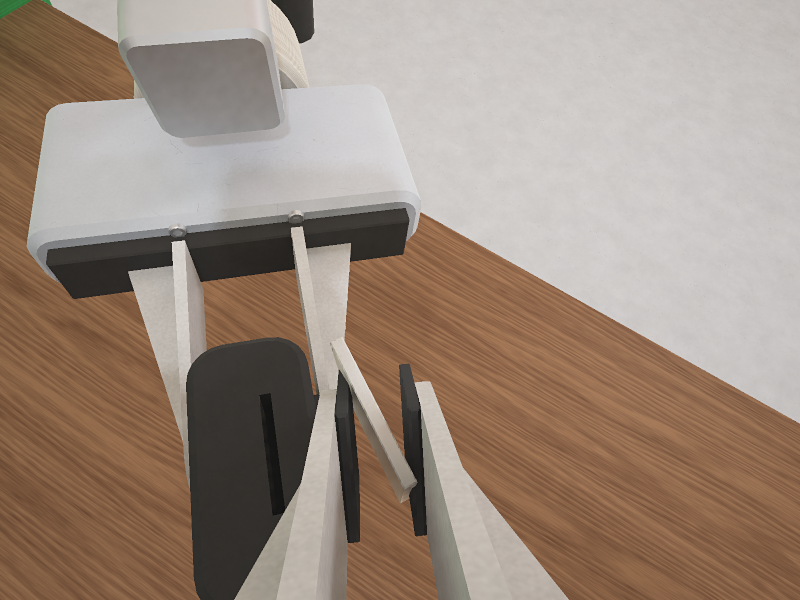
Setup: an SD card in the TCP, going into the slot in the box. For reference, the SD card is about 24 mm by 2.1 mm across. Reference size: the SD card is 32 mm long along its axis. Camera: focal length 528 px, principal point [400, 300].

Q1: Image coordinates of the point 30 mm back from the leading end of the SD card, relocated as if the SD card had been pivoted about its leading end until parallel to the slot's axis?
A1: [389, 386]
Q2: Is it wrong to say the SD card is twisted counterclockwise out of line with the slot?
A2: No
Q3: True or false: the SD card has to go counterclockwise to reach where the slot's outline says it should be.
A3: False.
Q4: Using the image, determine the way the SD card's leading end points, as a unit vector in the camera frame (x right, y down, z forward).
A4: [-0.02, 0.41, 0.91]
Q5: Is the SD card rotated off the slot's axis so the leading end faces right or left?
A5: right
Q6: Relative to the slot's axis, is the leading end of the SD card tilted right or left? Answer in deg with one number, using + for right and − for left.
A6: +6
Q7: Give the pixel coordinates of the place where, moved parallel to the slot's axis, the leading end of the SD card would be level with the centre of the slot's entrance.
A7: [375, 447]
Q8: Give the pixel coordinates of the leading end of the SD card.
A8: [376, 444]
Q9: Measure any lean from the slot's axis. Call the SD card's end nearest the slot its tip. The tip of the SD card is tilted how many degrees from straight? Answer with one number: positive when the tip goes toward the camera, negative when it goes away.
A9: -7°
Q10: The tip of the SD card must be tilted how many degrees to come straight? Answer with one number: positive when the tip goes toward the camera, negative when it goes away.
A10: +7°
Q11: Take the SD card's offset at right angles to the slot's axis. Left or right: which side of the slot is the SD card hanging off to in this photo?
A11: right
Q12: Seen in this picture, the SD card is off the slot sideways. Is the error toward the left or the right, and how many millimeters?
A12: Toward the right, 21 mm
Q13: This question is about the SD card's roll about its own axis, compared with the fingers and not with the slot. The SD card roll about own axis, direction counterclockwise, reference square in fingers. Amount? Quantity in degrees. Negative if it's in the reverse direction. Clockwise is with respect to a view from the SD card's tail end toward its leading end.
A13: +23
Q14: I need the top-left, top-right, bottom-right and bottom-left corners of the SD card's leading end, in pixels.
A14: [345, 394], [354, 389], [409, 498], [400, 503]
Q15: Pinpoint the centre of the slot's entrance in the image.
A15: [271, 450]
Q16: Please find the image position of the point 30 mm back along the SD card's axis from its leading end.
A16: [371, 411]
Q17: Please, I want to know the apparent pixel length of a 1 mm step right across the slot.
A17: 5.2
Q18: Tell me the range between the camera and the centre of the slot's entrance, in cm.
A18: 11.2 cm
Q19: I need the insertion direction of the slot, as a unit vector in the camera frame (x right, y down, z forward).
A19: [-0.10, 0.52, 0.85]
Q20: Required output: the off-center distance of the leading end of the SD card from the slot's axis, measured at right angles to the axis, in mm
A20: 21 mm
